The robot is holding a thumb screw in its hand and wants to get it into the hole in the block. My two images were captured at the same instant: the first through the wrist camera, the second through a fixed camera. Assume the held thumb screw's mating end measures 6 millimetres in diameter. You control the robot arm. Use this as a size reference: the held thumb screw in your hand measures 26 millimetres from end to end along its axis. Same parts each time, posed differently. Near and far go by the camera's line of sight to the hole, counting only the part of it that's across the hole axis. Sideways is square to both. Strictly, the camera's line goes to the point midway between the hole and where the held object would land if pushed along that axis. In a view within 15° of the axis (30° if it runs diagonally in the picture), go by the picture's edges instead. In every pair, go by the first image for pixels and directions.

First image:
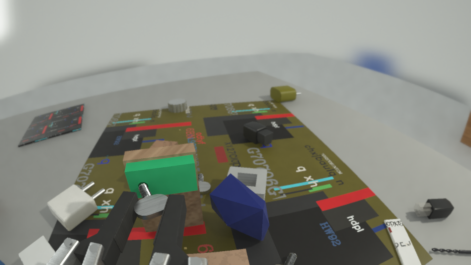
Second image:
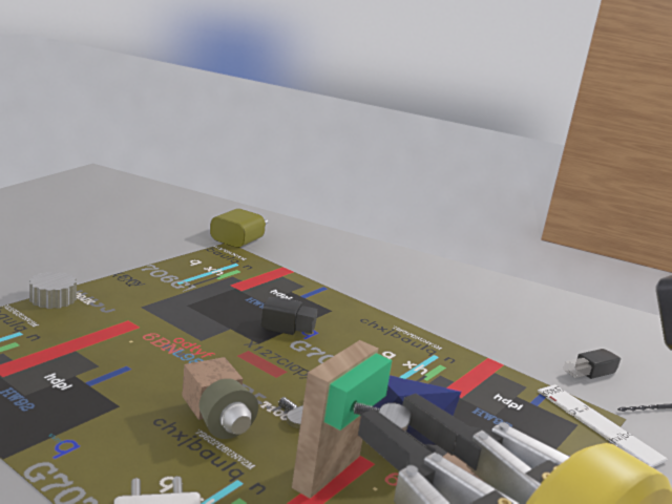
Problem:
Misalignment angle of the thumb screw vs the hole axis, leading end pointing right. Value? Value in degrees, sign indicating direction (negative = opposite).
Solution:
-17.7
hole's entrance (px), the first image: (143, 186)
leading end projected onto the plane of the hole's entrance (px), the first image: (143, 186)
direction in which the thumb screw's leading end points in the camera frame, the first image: [-0.56, -0.38, 0.73]

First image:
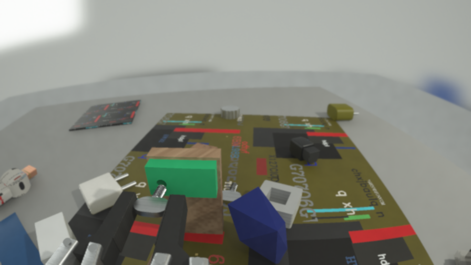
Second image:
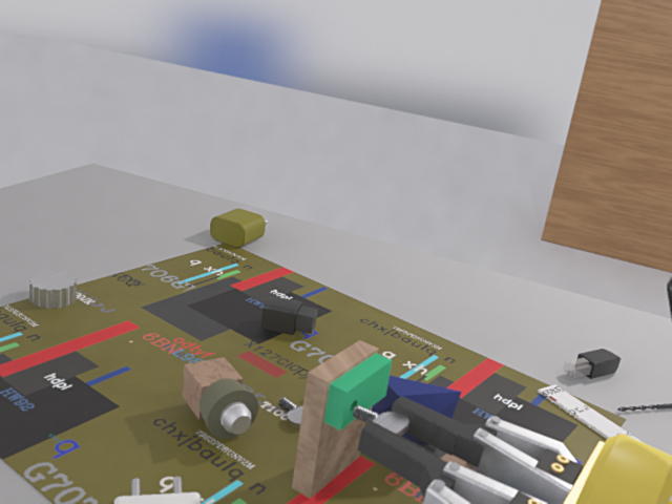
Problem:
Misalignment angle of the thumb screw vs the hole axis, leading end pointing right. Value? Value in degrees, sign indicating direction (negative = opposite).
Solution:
3.7
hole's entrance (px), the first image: (161, 184)
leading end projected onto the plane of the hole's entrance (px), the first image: (162, 187)
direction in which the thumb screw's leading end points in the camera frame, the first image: [0.04, -0.33, 0.94]

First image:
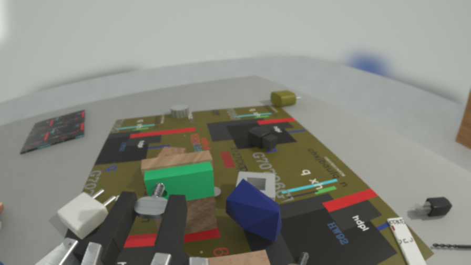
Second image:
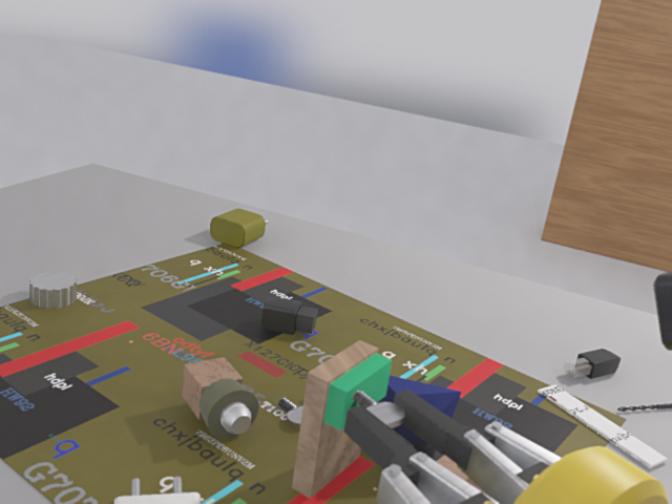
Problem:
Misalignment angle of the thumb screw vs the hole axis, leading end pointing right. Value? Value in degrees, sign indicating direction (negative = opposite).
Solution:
17.3
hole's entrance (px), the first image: (162, 193)
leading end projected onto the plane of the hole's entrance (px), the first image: (160, 185)
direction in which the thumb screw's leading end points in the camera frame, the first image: [0.00, -0.44, 0.90]

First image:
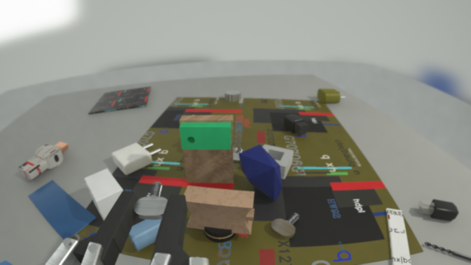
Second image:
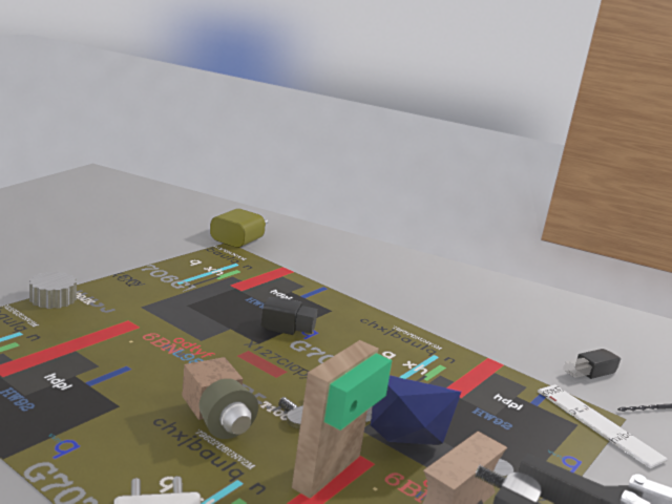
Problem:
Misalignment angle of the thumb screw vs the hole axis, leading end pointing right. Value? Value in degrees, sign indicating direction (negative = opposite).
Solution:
-5.5
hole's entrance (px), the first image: (191, 140)
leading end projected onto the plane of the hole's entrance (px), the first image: (179, 134)
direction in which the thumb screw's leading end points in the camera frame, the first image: [-0.08, -0.49, 0.87]

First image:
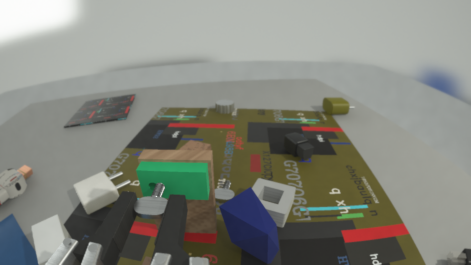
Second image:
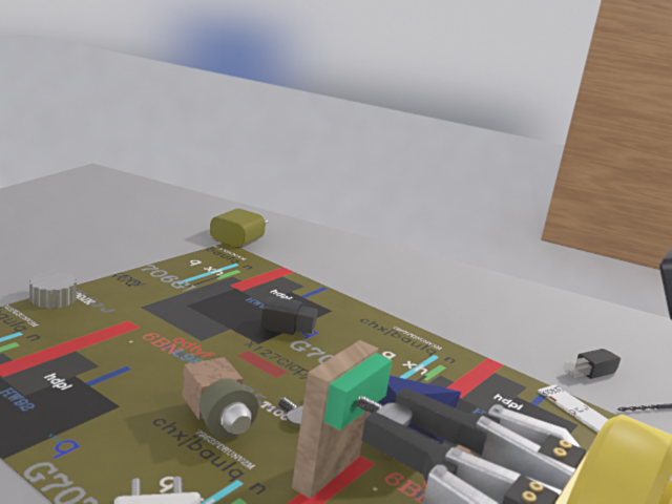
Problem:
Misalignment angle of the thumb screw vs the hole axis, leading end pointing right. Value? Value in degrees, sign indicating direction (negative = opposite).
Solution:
0.3
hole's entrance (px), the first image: (153, 186)
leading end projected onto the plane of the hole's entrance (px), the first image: (160, 186)
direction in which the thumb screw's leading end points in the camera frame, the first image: [0.01, -0.44, 0.90]
